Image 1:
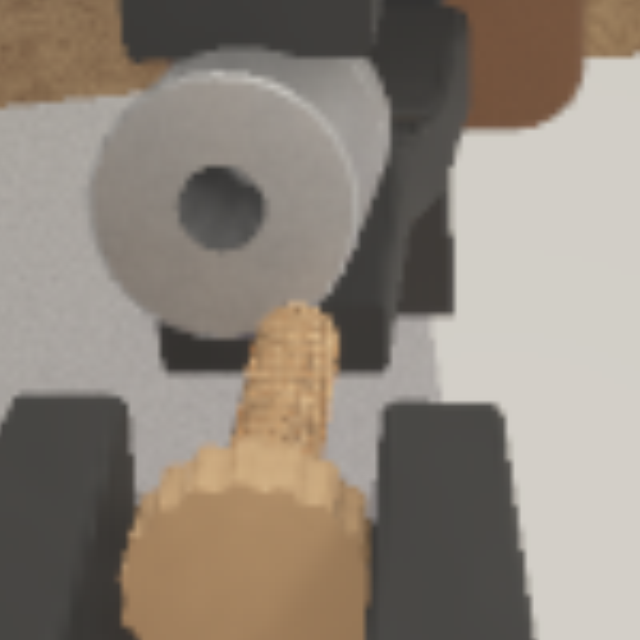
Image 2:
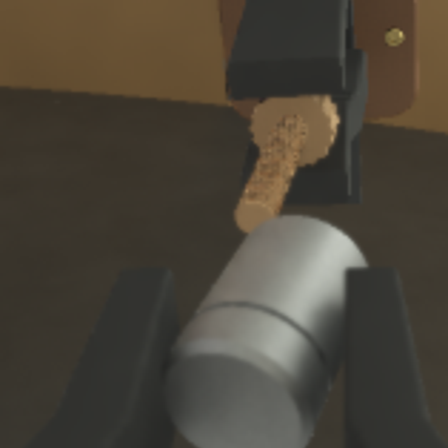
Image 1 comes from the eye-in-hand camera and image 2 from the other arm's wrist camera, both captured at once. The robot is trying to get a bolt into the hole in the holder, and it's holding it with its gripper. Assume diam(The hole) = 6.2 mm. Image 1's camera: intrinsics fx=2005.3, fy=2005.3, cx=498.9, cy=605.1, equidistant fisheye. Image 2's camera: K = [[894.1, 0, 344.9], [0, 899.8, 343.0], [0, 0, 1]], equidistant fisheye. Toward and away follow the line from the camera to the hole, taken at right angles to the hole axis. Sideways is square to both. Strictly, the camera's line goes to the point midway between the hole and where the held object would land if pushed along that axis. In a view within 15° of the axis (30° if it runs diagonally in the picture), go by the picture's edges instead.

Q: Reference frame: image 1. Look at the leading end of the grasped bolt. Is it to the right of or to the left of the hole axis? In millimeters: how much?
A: Right, 9.0 mm
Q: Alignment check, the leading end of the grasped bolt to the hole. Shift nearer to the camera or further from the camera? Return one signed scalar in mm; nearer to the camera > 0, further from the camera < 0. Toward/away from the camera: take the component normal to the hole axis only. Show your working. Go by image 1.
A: Image 1: tip at (297, 341), hole at (221, 208)
Image 2: tip at (254, 219), hole at (304, 274)
Let g be the gap along the axis, d the offset away from image 1's camera, and s the offset to the right in image 1
s ≈ 9.0 mm
In image 1 it looks 4.7 mm out along the axis: 0.28 g + 0.95 d - 0.11 s = 4.7
In image 2 it looks 3.5 mm out along the axis: 0.61 g - 0.64 d + 0.46 s = 3.5
Solving: g = 4.0 mm, d = 4.8 mm
So: +4.8
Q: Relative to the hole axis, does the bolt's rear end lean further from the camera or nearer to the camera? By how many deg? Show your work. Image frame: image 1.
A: Tip at (297, 341)
30 mm back along its center line: (254, 565)
If it were straight, that would be at (231, 505)
The difference has a component of 44.6 px further from the camera
At about 16.48 px/mm, that's 44.6 / 16.48 = 2.7 mm
Its rear end leans asin(2.7 / 30) = 5° that way, so its tip points nearer to the camera
So: Further, 5 deg
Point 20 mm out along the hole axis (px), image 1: (168, 287)
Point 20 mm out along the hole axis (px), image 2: (341, 206)
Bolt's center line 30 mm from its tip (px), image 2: (293, 126)
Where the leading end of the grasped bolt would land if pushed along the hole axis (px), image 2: (244, 232)
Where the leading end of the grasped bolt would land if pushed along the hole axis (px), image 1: (304, 324)
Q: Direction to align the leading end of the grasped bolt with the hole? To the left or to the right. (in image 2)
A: Right
